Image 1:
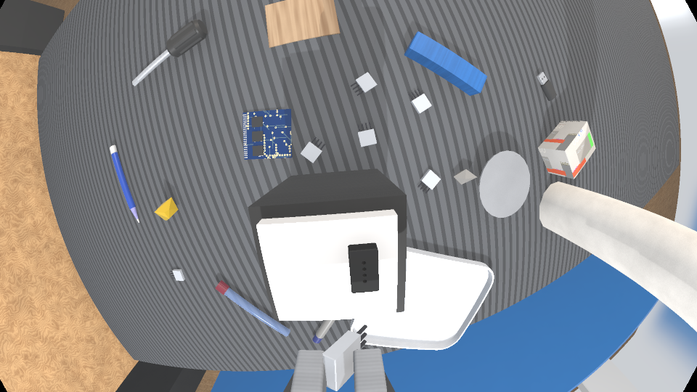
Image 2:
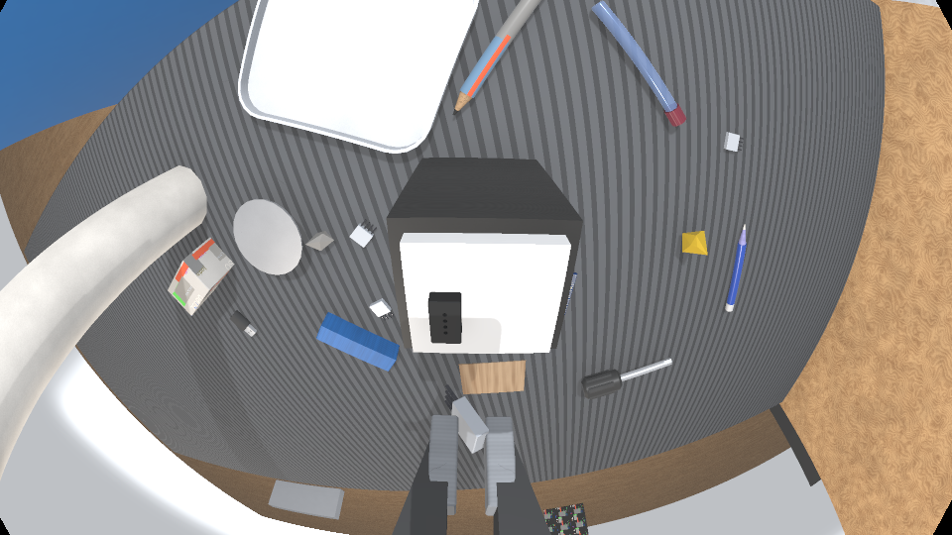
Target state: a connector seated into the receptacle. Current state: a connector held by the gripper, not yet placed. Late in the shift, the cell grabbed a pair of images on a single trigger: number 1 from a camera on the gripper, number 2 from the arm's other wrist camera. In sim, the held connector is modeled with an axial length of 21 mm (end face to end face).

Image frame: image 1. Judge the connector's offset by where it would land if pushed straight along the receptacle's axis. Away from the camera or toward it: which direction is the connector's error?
Away from the camera.

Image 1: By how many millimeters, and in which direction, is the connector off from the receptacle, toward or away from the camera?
3.1 mm away from the camera

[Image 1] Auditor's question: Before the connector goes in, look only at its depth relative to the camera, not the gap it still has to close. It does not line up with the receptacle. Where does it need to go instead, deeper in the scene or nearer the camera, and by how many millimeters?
Nearer the camera, 3.1 mm

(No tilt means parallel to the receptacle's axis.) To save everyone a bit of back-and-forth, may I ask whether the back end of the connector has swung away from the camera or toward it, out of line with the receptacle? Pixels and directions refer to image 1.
Toward

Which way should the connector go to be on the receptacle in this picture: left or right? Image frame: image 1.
right

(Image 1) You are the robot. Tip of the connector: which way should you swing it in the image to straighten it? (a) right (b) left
b
